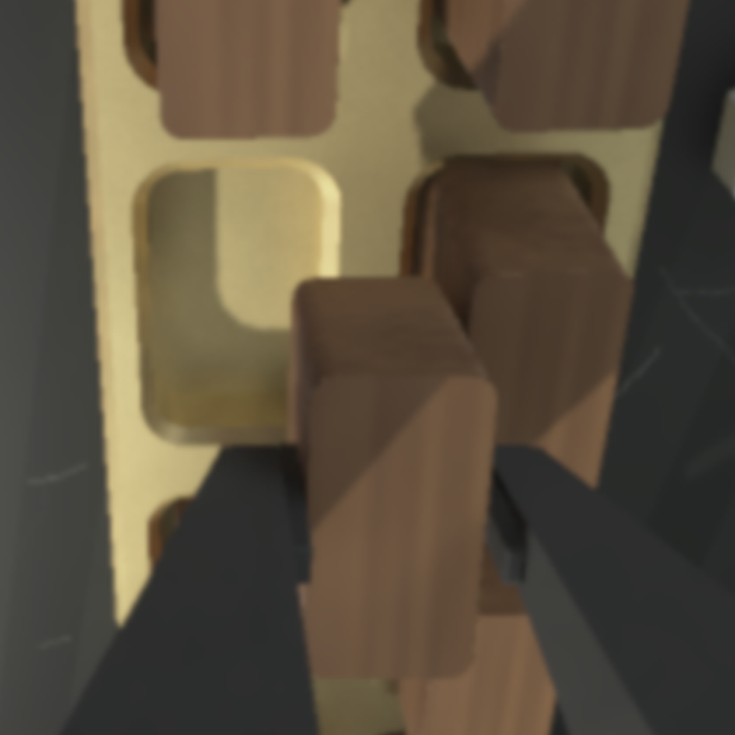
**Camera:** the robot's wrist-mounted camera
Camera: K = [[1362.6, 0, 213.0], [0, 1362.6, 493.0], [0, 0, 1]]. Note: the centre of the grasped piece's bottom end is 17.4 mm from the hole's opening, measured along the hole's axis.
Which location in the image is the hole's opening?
x=235, y=312
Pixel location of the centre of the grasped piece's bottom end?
x=361, y=410
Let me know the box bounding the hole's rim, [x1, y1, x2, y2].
[144, 171, 326, 436]
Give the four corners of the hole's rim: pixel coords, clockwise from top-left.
x=144, y=176, x=326, y=171, x=315, y=431, x=155, y=436
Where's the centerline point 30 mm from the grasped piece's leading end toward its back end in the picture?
x=388, y=509
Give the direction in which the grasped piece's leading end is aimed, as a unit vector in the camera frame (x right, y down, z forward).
[0.00, -0.42, 0.91]
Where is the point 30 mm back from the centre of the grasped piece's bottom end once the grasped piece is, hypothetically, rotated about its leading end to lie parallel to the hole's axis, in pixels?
x=394, y=555
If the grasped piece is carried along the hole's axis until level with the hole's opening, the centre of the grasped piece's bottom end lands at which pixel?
x=345, y=343
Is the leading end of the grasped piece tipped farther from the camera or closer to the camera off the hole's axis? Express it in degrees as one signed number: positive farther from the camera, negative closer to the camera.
12
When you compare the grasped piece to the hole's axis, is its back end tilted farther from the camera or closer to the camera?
Closer
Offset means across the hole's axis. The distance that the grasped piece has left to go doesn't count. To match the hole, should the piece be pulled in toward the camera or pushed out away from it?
Pulled in
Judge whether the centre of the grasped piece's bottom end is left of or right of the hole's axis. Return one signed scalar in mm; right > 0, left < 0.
14.3
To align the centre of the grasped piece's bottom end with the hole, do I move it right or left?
Left
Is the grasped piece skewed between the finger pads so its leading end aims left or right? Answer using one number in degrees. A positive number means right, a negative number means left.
0
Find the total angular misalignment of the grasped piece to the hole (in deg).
12 degrees
